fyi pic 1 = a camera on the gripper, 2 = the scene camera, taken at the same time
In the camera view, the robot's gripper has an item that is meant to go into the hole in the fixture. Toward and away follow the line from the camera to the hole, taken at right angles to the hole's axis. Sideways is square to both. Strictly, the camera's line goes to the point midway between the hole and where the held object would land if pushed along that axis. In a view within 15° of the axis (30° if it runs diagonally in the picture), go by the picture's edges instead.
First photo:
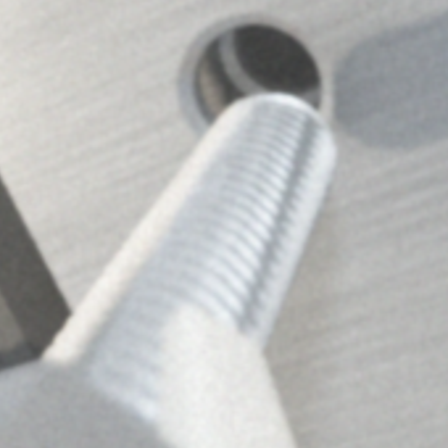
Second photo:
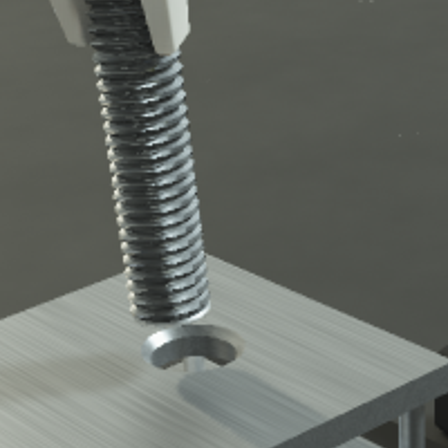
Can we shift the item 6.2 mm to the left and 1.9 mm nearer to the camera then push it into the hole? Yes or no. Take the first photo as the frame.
No. Swing the item's tail end 4° nearer to the camera, pivoting on its leading end. Then make that move, and slide it straight in.
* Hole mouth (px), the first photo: (254, 91)
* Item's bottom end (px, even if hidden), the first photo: (275, 152)
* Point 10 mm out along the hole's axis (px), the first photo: (239, 113)
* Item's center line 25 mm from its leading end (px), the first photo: (225, 241)
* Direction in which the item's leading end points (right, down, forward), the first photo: [0.31, -0.32, 0.89]
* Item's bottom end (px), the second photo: (171, 312)
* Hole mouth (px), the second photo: (193, 347)
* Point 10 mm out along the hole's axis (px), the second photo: (189, 301)
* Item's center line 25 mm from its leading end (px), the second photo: (154, 188)
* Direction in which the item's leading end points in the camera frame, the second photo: [0.13, 0.85, 0.51]
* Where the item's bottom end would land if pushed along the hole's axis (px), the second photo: (175, 361)
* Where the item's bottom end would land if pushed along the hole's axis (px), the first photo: (288, 127)
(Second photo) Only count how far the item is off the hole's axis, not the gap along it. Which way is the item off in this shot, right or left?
It's off to the left.
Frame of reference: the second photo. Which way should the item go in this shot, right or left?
It should go right.
